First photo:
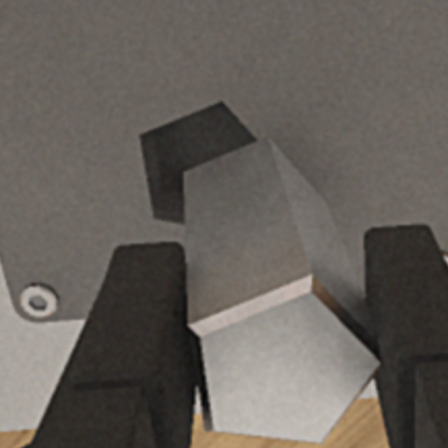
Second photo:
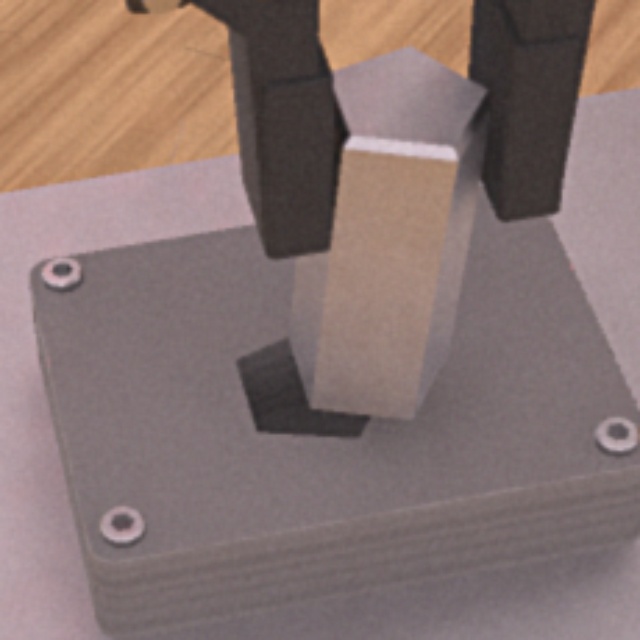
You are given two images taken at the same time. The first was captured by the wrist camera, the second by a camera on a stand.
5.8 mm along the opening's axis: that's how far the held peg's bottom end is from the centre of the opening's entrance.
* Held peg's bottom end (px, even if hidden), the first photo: (250, 205)
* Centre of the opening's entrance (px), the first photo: (207, 173)
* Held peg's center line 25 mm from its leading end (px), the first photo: (263, 270)
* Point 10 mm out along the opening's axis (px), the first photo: (204, 194)
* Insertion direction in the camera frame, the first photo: [-0.10, -0.51, 0.86]
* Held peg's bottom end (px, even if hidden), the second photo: (365, 370)
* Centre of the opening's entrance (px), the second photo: (313, 383)
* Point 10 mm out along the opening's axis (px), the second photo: (313, 338)
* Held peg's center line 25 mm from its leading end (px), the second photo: (383, 248)
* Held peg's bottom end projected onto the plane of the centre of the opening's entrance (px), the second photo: (364, 395)
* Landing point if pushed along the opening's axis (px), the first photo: (250, 193)

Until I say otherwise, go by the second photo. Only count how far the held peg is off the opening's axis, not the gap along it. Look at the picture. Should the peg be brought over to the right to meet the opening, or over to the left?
left

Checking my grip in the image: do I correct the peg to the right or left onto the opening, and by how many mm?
Left, 7.8 mm

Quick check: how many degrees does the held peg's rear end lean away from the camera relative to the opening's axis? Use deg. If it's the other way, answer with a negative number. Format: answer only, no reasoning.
+1

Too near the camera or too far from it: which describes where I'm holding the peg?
Too near the camera.

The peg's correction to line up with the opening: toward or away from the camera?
Away
